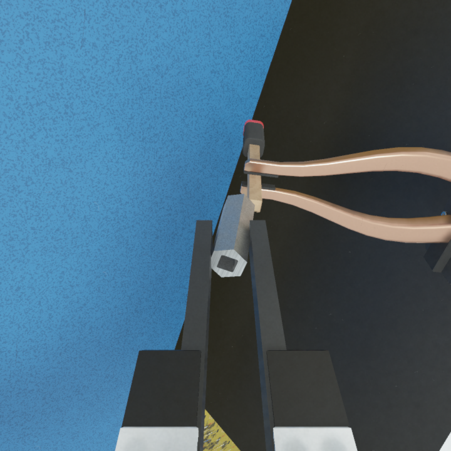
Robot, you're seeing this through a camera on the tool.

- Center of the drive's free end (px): (254, 207)
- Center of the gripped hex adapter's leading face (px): (238, 206)
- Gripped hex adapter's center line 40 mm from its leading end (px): (227, 263)
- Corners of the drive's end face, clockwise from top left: (249, 202), (260, 203), (258, 212), (248, 211)
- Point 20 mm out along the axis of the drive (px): (254, 232)
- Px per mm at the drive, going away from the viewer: 1.8

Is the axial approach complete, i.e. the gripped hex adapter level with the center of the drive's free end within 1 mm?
Yes
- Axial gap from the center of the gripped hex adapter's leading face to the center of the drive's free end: 0.7 mm
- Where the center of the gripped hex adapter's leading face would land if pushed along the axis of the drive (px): (239, 205)

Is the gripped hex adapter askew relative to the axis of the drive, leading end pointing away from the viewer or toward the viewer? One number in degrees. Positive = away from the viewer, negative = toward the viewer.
-1

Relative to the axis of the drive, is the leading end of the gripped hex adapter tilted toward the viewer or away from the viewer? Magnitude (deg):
Toward, 1°

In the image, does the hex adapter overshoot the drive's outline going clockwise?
Yes.

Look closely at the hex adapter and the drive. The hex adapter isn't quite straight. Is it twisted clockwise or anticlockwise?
clockwise
